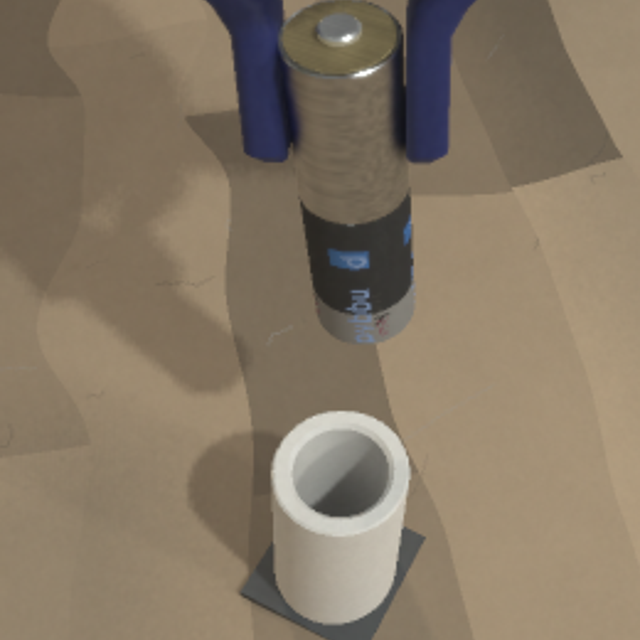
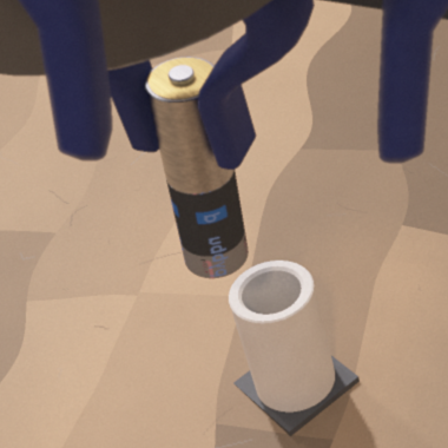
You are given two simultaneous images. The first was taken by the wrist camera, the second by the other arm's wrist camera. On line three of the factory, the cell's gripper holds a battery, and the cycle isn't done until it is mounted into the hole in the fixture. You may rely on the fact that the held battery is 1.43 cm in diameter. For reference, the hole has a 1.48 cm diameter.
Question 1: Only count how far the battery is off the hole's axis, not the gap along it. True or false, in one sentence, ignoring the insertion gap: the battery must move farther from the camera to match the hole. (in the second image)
True, it must move farther from the camera.
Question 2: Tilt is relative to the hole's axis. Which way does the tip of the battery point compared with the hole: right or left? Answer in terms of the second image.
Left
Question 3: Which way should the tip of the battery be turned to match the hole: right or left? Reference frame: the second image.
Right
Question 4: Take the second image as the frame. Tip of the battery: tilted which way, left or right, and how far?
4° to the left
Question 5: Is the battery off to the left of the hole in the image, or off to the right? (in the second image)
It's off to the left.
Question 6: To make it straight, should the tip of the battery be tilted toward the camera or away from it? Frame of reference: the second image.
The tip should be tilted 4° toward the camera.
